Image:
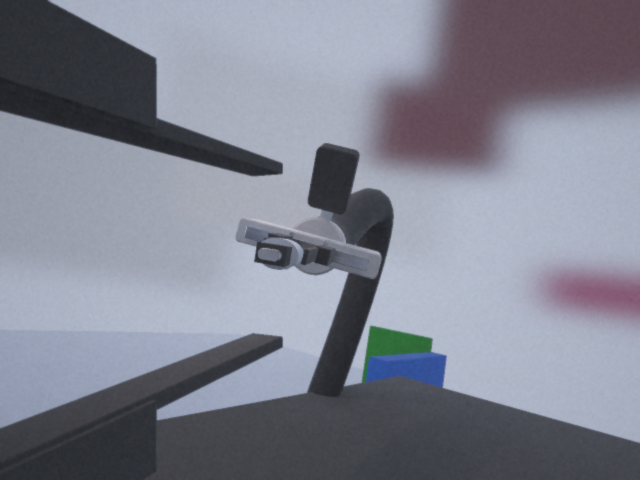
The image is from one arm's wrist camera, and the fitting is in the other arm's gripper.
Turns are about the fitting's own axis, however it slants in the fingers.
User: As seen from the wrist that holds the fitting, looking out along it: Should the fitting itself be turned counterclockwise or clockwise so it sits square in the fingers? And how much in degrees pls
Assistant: counterclockwise, 5.9°

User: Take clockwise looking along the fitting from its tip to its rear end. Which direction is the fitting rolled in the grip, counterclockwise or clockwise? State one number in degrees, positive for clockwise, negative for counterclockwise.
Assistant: -5.9
